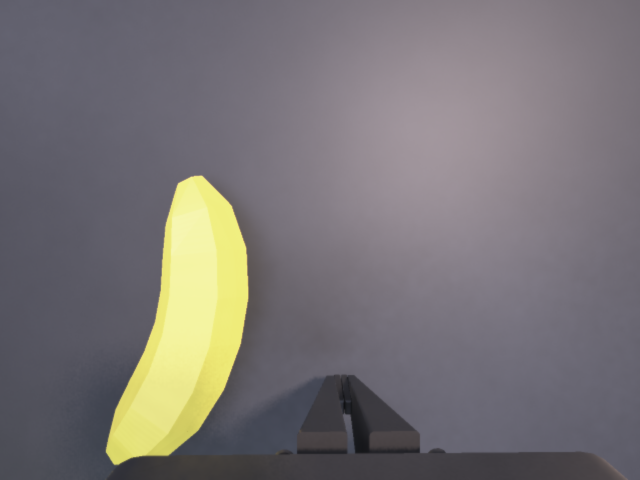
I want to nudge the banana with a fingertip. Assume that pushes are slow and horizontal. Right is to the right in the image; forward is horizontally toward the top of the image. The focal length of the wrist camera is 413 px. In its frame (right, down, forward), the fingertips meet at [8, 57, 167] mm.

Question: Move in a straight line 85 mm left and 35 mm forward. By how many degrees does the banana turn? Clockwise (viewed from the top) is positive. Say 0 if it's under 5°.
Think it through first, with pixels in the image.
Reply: The push goes from [340, 380] to [132, 292].
In the image, it goes mostly left.
The center of mass is at [186, 329].
The push's line passes above the center of mass.
Pushing left, above the center of mass, turns it counterclockwise.
Answer: -42

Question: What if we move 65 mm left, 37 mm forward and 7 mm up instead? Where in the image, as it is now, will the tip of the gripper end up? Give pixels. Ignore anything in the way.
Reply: [172, 289]
